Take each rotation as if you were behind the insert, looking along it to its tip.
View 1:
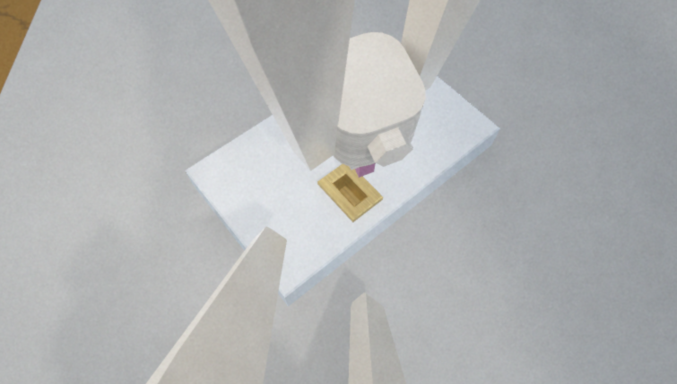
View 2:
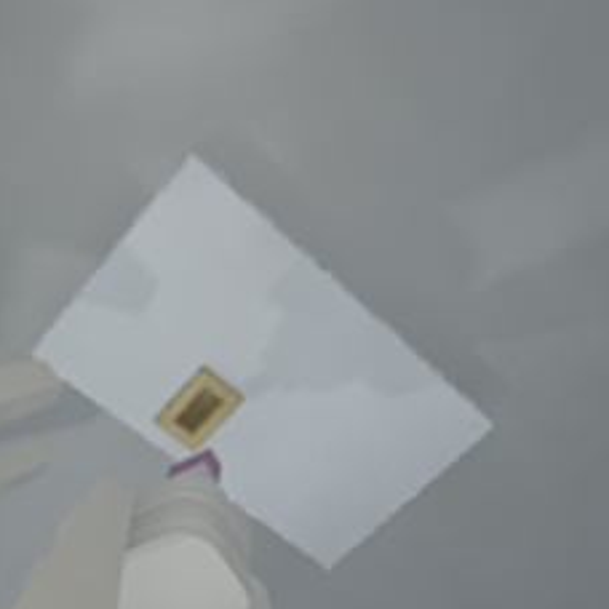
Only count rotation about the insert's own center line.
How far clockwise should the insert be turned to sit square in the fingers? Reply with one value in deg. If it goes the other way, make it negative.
-18

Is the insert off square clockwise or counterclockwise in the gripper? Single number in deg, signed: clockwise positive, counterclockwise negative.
18
